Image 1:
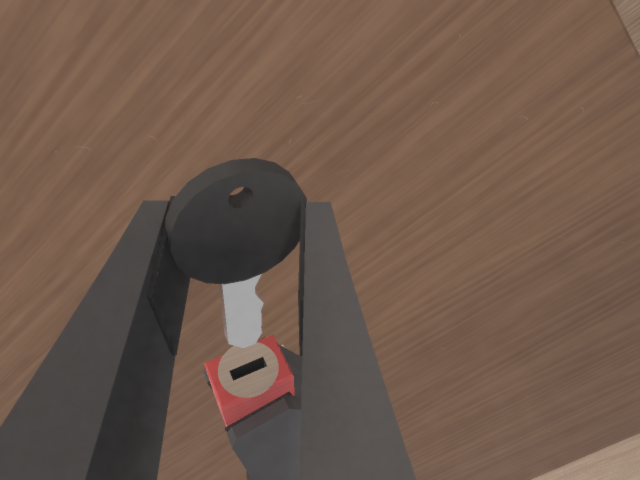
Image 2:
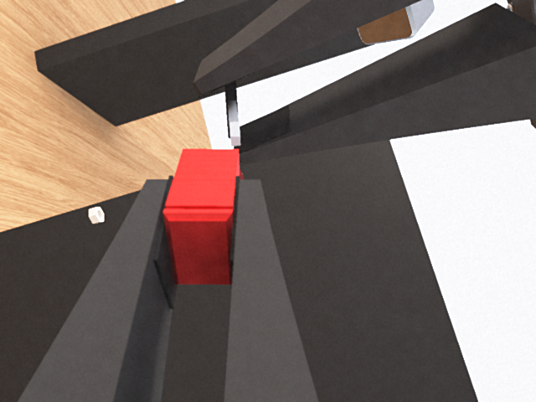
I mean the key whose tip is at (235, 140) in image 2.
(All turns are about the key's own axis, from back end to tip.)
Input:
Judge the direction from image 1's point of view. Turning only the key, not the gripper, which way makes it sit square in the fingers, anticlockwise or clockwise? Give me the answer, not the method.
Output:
clockwise

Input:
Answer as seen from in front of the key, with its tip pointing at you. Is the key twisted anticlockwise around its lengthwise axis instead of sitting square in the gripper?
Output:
no

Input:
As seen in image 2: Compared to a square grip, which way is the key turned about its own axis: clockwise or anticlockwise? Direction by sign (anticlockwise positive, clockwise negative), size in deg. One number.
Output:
-25
